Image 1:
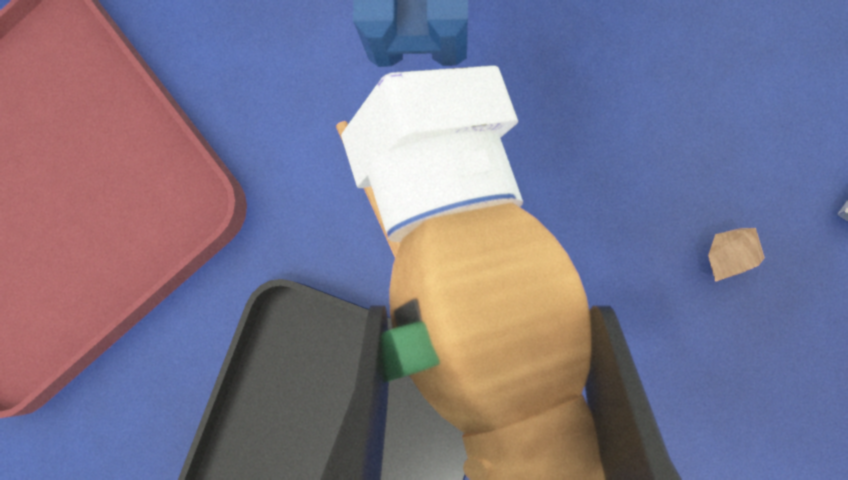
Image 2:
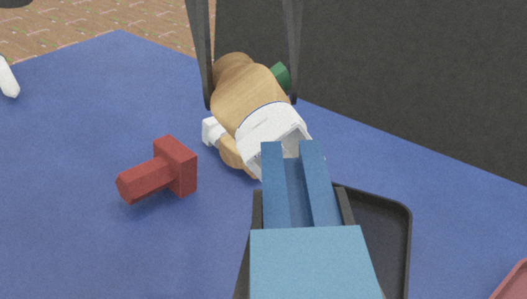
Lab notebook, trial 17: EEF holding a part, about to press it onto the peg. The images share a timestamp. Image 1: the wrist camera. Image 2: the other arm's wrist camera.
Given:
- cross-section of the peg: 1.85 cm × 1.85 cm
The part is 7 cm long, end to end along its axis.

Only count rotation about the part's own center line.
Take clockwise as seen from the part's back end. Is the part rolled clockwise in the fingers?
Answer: yes
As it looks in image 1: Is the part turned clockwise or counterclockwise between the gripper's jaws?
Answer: clockwise
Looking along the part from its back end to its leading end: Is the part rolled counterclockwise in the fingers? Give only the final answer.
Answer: no
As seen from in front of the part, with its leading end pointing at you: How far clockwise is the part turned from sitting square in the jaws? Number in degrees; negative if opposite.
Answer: -28
